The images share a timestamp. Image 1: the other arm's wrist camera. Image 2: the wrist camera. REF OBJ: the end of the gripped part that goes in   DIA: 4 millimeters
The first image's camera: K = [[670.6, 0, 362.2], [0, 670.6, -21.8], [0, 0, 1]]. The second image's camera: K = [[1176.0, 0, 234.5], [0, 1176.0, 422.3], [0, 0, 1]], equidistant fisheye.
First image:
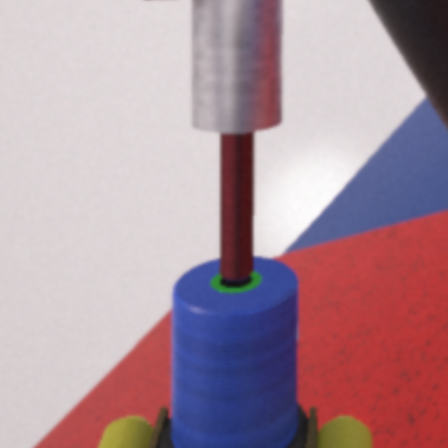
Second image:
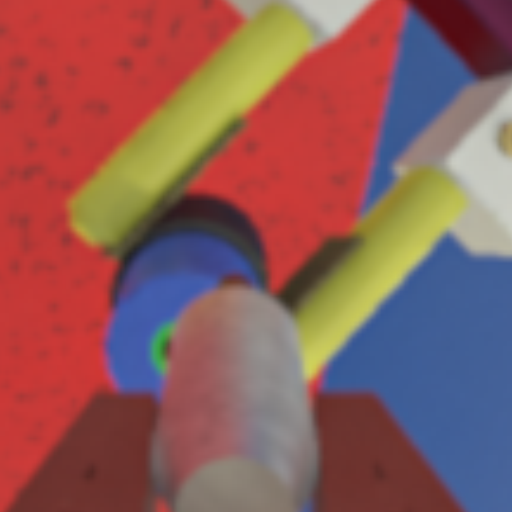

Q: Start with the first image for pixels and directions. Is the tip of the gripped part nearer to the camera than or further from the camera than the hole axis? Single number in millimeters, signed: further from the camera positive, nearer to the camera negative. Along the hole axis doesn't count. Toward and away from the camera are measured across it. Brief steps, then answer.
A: The first image: leading end at [236, 276], hole at [236, 280]
The second image: leading end at [234, 291], hole at [183, 351]
Let g be the gap along the axis, d the offset away from the first image's camera, and s the offset to the right in the first image
s ≈ 0.0 mm
In the first image it looks 0.5 mm out along the axis: 0.9 g + 0.43 d = 0.5
In the second image it looks -6.3 mm out along the axis: 0.31 g + 0.85 d - 0.43 s = -6.3
Solving: g = 5.0 mm, d = -9.2 mm
So: -9.2
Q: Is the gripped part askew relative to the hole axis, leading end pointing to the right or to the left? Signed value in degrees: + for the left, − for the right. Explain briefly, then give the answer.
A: Leading end at [236, 276]
30 mm back along its center line: [237, 18]
If it were straight, that would be at [237, 18]
The difference has a component of 0.2 px to the right
At about 8.83 px/mm, that's 0.2 / 8.83 = 0.0 mm
Its rear end leans asin(0.0 / 30) = 0° that way
So: 0
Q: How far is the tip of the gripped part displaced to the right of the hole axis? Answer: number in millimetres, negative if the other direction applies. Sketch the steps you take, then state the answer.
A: Leading end at [236, 276], hole at [236, 280]
Gap along the axis ≈ 4.9 mm
Pushed straight in, it lands at [236, 317]
Its miss has a component of 0.3 px to the right
Scale that way ≈ 8.29 px/mm
Offset = 0.3 / 8.29 = 0.0 mm
So: 0.0
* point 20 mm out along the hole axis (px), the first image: [236, 127]
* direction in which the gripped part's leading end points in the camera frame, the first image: [-0.01, 1.00, 0.02]
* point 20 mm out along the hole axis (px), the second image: [174, 423]
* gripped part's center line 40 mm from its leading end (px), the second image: [234, 456]
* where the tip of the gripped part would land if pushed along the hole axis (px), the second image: [234, 279]
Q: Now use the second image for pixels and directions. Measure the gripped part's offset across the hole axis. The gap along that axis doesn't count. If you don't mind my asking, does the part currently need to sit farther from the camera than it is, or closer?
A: farther
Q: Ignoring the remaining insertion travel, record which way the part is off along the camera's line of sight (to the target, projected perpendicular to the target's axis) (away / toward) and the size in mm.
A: Toward, 7.9 mm
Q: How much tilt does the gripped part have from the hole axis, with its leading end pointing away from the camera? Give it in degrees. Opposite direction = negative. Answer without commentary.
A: 0
